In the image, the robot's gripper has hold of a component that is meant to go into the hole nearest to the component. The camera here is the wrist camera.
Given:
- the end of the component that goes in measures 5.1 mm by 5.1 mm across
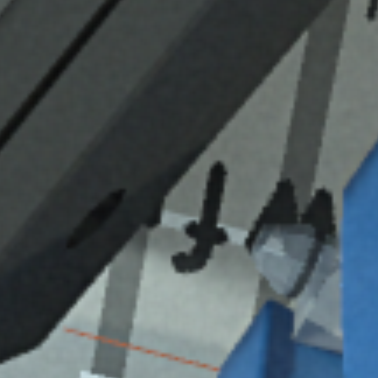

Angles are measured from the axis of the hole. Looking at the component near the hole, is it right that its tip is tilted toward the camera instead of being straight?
Yes

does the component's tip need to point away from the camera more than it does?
yes

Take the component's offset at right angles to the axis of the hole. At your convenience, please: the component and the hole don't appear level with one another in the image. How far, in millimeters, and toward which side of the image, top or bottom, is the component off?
Toward the top, 6.7 mm

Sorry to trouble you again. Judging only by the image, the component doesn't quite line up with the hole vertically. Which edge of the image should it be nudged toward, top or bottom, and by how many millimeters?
Bottom, 6.7 mm

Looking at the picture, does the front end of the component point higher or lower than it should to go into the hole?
lower

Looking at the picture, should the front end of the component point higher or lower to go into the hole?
higher
